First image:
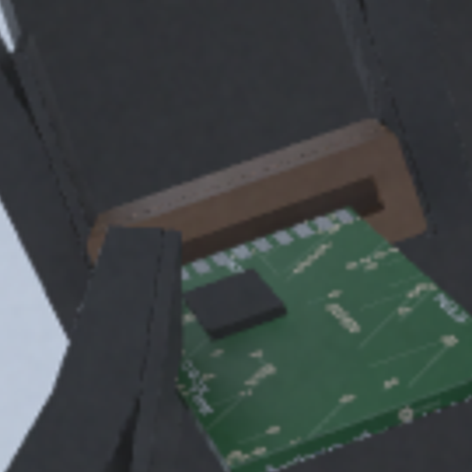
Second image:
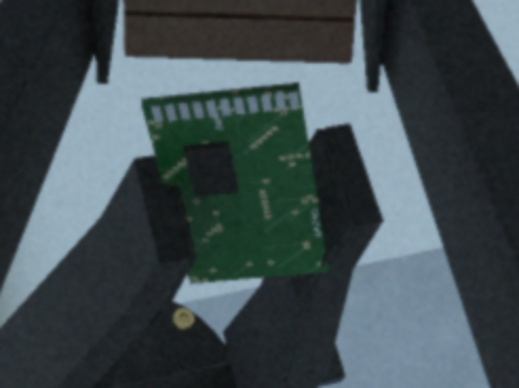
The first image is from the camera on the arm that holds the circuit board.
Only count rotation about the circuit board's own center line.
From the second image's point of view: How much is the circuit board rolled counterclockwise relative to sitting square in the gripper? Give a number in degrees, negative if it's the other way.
-17
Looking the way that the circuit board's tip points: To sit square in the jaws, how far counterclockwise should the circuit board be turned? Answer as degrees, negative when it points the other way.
-17
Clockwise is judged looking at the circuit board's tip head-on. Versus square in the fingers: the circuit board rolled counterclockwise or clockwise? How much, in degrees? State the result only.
clockwise, 17 degrees
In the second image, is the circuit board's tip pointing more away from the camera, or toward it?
toward
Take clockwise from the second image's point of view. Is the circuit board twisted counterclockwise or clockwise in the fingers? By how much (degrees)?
clockwise, 17 degrees
